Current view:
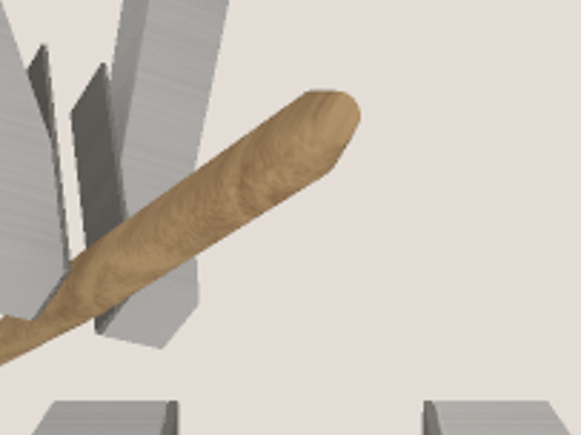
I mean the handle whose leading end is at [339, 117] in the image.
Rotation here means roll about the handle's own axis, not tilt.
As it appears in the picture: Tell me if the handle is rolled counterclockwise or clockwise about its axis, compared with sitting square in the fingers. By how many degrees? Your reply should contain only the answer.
29° clockwise
